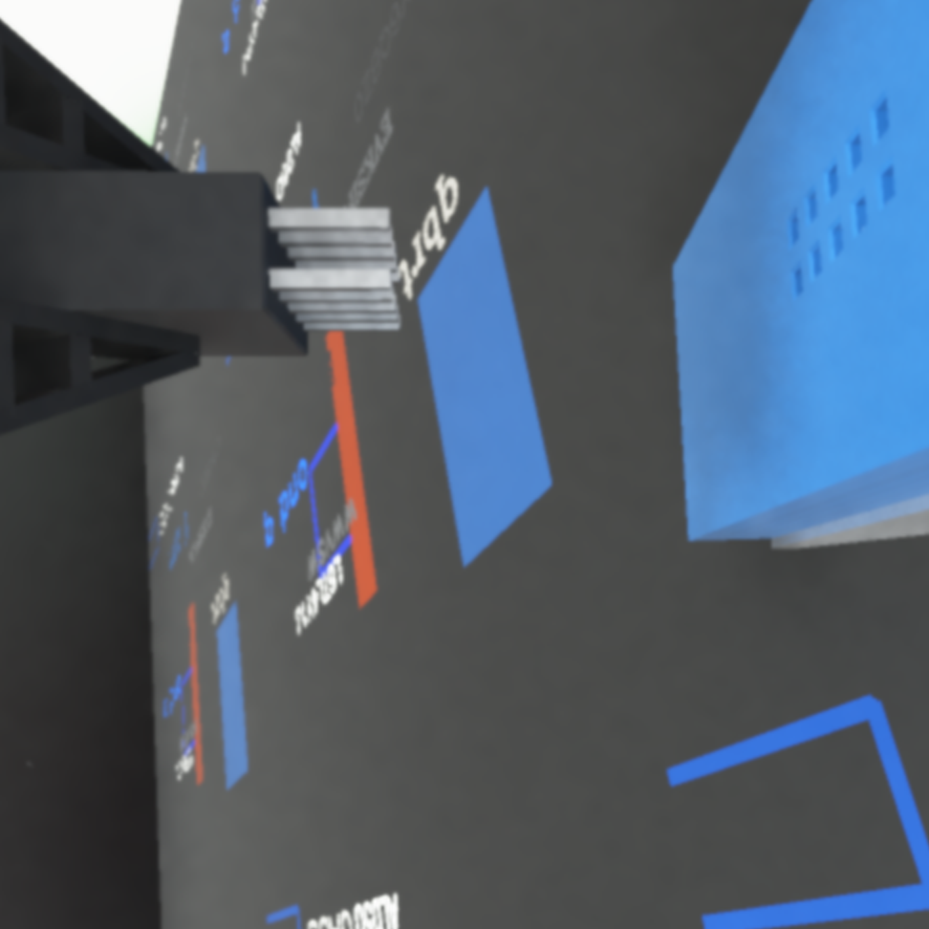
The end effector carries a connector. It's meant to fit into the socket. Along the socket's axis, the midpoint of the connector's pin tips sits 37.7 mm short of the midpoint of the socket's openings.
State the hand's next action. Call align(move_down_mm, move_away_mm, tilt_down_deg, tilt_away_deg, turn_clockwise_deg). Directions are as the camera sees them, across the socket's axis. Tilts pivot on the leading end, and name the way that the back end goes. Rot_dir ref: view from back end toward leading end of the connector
align(-4.9, -12.1, 1, 3, -7)
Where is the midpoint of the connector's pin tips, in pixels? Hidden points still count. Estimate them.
(395, 277)
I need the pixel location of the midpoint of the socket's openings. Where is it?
(832, 209)
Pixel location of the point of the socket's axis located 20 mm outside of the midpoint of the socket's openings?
(593, 215)
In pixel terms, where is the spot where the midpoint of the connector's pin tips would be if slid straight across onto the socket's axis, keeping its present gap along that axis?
(379, 220)
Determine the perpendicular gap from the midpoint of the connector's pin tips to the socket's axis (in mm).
13.1
